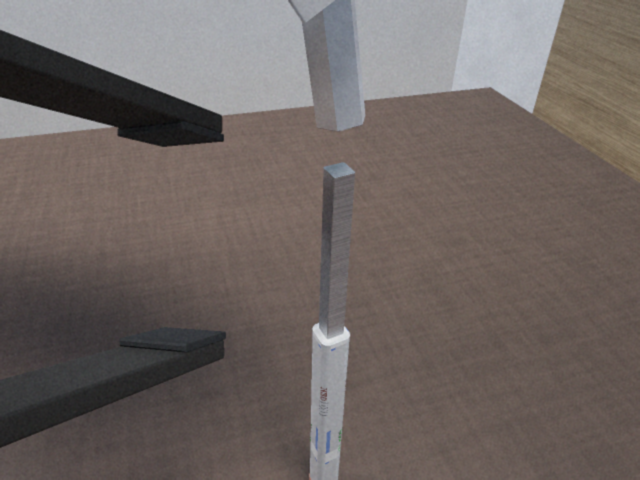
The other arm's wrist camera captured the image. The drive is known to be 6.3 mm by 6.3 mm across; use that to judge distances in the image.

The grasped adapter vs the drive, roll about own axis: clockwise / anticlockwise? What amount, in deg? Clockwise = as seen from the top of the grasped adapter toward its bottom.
Clockwise, 7°
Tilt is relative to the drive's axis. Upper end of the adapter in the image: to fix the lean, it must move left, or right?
right
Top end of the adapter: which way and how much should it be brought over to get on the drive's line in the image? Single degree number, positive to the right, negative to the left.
9°
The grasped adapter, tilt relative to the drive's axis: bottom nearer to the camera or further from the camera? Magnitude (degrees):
Nearer, 4°
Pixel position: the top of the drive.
(339, 169)
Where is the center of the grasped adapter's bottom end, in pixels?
(341, 122)
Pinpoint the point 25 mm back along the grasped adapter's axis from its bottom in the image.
(328, 13)
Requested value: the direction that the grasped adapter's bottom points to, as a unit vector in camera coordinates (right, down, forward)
[0.13, 0.84, 0.53]
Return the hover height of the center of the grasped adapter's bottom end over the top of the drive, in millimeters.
13.3 mm
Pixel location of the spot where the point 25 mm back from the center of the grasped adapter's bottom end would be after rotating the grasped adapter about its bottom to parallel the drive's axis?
(346, 14)
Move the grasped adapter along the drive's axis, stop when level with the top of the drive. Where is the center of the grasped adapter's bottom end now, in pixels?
(339, 170)
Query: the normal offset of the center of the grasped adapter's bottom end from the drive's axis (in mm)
0.2 mm
